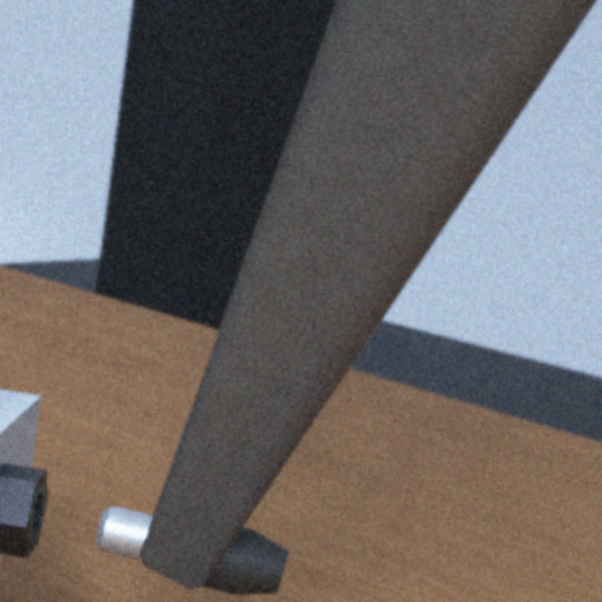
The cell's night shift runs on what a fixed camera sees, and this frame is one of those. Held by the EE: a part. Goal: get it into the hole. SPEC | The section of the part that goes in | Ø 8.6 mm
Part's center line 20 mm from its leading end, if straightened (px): [206, 545]
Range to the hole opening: 29.3 cm
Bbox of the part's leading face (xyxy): [95, 511, 104, 542]
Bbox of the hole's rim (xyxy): [30, 491, 43, 537]
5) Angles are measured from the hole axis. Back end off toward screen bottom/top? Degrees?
Toward screen bottom, 4°
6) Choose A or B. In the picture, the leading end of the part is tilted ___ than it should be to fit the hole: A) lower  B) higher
B
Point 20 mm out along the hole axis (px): [141, 532]
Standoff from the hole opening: 12.3 mm
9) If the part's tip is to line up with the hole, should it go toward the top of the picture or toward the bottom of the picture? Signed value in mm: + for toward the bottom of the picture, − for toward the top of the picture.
-0.3
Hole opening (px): [36, 514]
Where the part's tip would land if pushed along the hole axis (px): [36, 515]
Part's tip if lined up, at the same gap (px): [100, 525]
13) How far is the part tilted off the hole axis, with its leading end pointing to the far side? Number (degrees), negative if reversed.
-4
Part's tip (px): [100, 526]
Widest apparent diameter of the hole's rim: 47 px
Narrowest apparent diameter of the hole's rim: 9 px
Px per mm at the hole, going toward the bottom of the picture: 5.3
